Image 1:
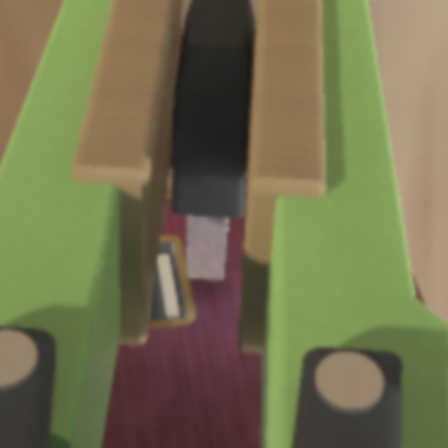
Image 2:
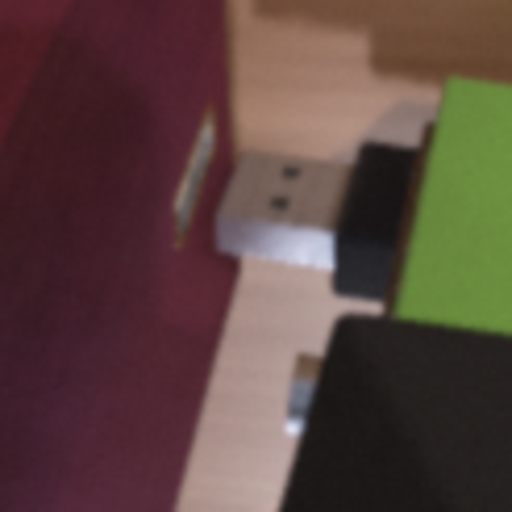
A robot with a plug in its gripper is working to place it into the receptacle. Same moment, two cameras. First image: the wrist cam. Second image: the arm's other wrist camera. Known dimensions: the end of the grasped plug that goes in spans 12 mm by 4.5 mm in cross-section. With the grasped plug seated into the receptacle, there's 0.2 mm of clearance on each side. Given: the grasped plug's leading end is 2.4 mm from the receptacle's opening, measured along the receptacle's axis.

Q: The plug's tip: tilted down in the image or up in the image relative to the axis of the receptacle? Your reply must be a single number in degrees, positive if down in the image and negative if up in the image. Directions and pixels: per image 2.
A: 0
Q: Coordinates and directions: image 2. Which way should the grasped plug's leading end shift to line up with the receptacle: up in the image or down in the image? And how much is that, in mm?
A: Up, 2 mm
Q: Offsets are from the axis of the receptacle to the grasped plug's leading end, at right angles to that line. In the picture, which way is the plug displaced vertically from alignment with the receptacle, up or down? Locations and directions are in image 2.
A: Down
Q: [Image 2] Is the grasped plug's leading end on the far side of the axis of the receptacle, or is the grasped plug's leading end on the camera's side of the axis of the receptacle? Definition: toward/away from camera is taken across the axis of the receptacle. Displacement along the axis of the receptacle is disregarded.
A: Far side
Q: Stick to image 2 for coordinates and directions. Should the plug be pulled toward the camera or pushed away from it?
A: pulled
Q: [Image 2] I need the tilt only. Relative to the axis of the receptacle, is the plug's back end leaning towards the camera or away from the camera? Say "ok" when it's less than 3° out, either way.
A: ok
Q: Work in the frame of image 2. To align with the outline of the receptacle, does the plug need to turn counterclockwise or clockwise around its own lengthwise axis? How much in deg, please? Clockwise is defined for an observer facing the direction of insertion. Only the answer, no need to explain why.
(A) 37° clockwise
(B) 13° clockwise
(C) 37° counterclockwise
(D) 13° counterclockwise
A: D
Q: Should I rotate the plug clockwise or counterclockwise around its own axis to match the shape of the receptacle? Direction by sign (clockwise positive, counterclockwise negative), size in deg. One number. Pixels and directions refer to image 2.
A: -13
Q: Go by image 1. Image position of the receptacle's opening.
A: (160, 280)
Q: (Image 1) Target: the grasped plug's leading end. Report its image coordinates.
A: (207, 243)
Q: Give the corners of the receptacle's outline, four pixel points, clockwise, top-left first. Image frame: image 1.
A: (135, 245), (173, 241), (187, 317), (147, 322)
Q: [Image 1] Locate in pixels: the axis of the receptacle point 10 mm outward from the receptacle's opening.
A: (162, 220)
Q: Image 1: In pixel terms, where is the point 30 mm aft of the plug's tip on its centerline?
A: (217, 47)
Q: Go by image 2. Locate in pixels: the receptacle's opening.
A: (195, 173)
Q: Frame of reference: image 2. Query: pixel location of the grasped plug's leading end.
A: (229, 197)
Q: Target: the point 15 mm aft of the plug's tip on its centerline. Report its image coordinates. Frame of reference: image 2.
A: (375, 219)
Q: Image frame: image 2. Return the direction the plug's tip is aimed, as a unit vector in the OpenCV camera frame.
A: [-0.99, -0.14, -0.05]
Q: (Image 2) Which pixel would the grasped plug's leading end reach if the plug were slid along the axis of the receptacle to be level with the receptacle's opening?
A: (206, 194)
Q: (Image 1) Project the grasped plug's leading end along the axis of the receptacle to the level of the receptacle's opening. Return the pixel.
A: (207, 257)
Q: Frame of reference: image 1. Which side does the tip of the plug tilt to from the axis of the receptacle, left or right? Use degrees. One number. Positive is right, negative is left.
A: 0
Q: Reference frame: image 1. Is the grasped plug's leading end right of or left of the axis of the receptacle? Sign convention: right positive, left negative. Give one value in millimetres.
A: 6
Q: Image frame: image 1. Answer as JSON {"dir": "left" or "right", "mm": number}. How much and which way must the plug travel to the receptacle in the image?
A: {"dir": "left", "mm": 6}
